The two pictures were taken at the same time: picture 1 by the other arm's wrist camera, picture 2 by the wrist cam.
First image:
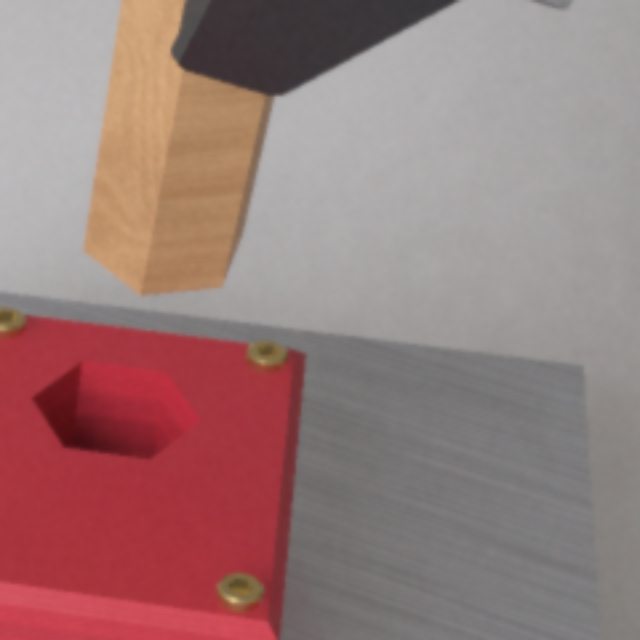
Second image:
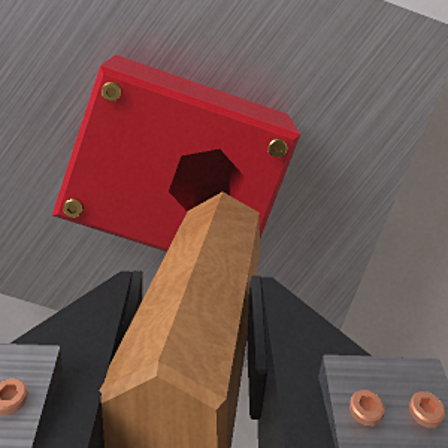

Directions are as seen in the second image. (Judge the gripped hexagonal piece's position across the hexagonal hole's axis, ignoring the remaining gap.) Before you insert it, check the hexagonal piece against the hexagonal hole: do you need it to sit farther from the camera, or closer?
Closer

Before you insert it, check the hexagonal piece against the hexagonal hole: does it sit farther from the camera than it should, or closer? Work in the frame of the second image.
Farther

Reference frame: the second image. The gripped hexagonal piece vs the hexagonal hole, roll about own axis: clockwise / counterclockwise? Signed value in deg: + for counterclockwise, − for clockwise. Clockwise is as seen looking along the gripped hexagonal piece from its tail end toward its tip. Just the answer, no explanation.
21

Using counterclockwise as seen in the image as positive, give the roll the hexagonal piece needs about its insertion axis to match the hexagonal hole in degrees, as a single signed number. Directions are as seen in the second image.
-21

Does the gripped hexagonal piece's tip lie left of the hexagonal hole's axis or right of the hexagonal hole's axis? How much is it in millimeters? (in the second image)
4 mm right

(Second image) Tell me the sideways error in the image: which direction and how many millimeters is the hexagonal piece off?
Right, 4 mm

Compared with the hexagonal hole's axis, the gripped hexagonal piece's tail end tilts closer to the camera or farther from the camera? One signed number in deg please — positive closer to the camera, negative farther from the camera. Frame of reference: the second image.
1

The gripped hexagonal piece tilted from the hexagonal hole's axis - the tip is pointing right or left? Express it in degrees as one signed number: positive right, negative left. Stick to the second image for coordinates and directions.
9

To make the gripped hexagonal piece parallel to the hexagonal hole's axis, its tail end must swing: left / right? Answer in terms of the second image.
right
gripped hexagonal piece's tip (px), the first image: [161, 250]
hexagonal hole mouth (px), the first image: [115, 409]
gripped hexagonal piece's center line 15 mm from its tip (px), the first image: [179, 156]
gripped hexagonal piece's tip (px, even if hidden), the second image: [224, 229]
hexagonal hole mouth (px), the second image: [206, 184]
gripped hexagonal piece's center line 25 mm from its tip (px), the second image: [209, 275]
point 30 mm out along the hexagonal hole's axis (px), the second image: [206, 226]
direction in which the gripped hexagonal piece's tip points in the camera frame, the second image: [0.11, -0.16, 0.98]
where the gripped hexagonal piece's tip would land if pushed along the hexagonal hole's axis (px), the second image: [222, 199]
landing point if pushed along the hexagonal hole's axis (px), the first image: [141, 386]

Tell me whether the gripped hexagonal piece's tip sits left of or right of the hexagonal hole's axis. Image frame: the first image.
right

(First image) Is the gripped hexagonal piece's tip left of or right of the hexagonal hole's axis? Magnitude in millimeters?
3 mm right
